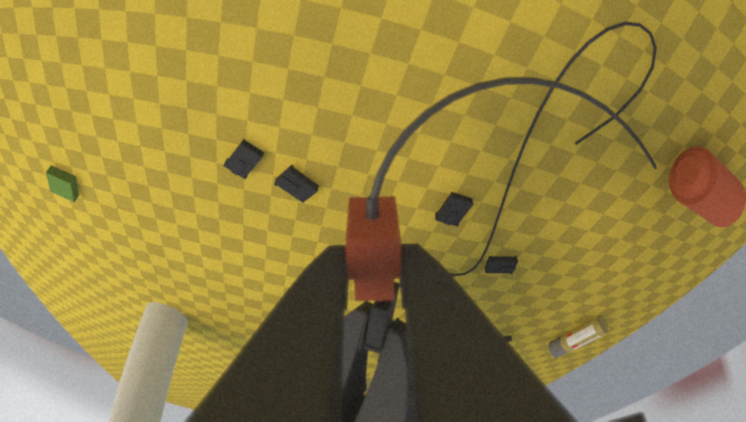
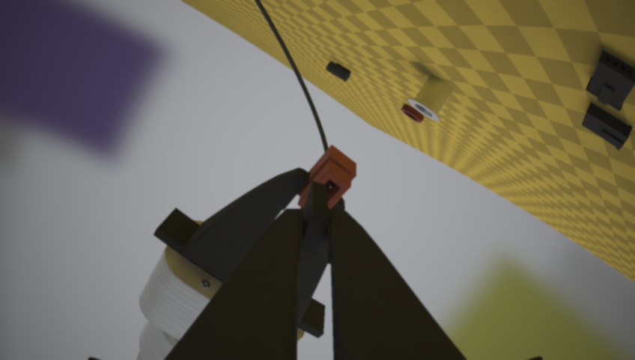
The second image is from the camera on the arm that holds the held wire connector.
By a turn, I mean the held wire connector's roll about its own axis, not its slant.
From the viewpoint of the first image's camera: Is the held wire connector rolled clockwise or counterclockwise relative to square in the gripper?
Counterclockwise
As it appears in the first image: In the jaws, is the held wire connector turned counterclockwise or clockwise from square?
Counterclockwise
